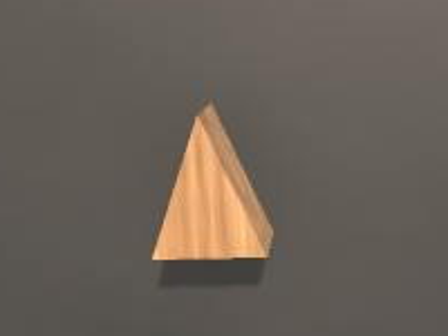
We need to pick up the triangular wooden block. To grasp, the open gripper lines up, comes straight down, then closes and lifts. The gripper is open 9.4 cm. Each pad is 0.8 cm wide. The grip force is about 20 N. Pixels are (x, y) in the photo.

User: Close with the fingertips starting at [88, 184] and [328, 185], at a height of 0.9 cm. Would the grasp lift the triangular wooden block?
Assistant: Yes.
